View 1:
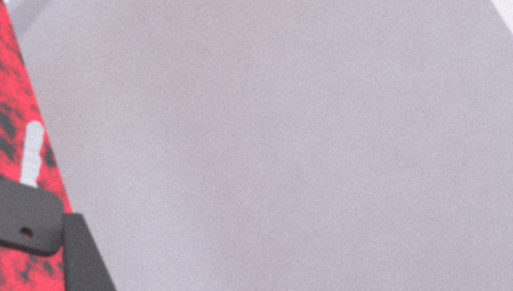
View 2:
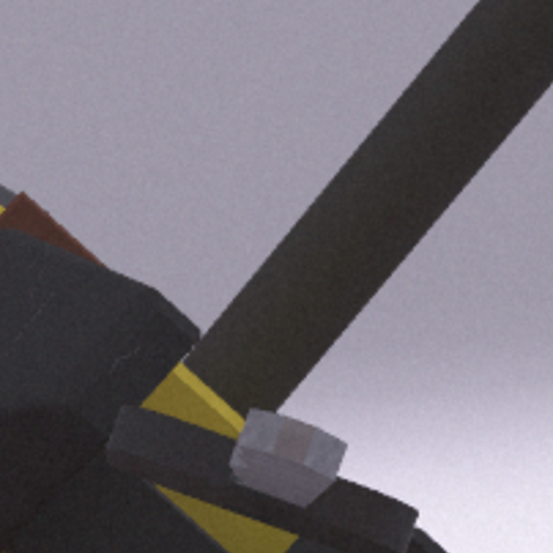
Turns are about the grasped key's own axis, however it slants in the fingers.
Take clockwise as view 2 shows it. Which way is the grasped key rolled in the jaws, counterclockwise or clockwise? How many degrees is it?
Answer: 22° counterclockwise
